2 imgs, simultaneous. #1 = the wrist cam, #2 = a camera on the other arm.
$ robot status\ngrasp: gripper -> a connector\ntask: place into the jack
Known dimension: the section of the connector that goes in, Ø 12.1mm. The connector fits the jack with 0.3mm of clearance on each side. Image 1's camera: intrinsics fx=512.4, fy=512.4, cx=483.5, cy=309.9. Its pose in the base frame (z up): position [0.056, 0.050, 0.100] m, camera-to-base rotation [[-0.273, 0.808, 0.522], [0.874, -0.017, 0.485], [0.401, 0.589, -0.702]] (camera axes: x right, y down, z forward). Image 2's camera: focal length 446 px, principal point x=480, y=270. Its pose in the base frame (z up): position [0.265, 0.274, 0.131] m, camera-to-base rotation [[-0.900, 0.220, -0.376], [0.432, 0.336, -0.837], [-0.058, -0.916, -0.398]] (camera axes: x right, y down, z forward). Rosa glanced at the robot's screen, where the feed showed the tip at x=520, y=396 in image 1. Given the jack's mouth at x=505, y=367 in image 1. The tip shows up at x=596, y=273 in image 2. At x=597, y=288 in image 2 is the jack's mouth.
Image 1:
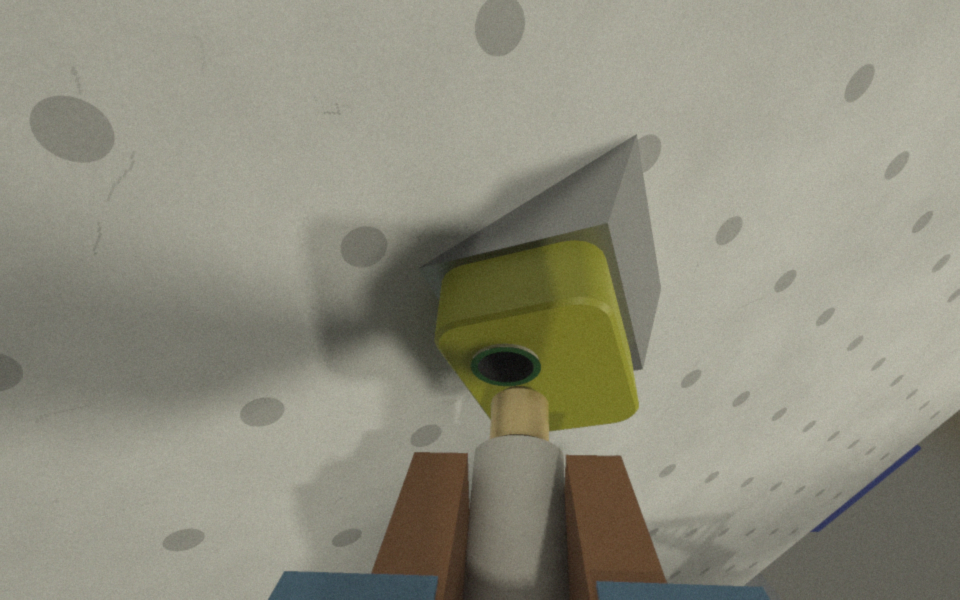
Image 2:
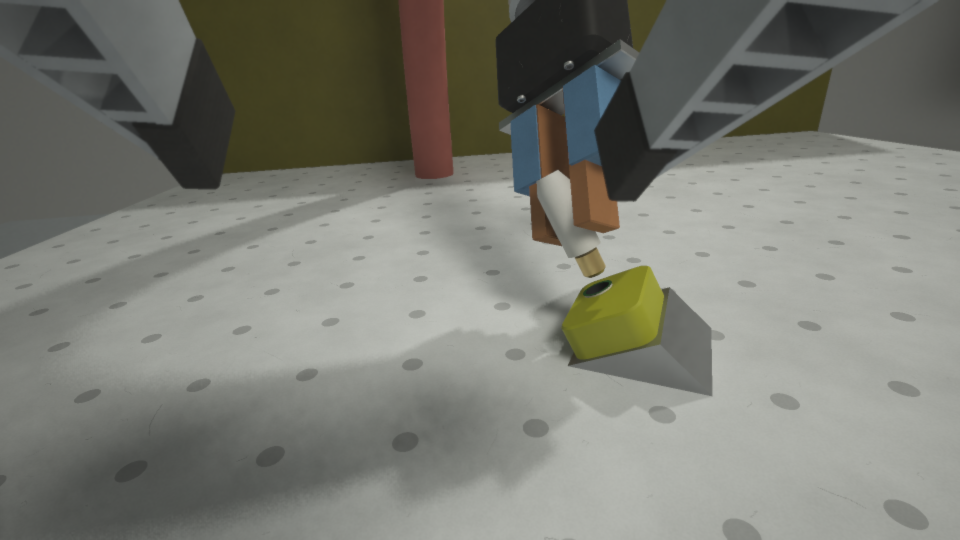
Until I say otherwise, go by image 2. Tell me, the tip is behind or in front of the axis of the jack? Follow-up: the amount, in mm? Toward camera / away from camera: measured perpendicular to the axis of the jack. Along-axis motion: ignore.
1.8 mm in front
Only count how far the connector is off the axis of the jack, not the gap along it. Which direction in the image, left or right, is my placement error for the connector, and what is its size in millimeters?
Right, 2.7 mm
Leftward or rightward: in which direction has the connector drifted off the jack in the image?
Rightward
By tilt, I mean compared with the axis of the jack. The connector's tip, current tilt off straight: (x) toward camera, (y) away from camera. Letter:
x
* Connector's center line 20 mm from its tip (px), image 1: x=518, y=486
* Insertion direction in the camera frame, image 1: [0.04, -0.77, 0.64]
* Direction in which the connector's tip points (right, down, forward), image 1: [0.07, -0.75, 0.66]
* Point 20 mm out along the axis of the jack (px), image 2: x=580, y=254
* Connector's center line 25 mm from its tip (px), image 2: x=574, y=230
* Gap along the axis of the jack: 7.7 mm
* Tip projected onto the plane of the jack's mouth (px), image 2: x=602, y=286
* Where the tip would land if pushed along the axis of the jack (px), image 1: x=519, y=367
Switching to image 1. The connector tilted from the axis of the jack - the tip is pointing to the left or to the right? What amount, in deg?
1° right
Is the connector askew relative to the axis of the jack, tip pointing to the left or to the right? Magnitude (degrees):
1° right
